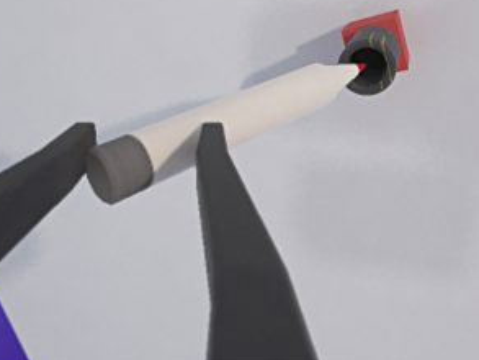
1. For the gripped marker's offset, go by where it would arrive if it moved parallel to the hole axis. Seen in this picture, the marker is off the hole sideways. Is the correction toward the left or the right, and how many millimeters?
Toward the right, 1.2 mm
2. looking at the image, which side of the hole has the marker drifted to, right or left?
left
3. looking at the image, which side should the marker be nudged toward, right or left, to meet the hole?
right
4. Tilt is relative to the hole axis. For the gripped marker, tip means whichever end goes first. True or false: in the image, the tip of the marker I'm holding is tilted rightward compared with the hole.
True
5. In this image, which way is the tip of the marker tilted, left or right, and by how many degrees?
Right, 28 degrees
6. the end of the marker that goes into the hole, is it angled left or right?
right
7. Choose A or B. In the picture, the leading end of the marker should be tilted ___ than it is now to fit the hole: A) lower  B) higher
A
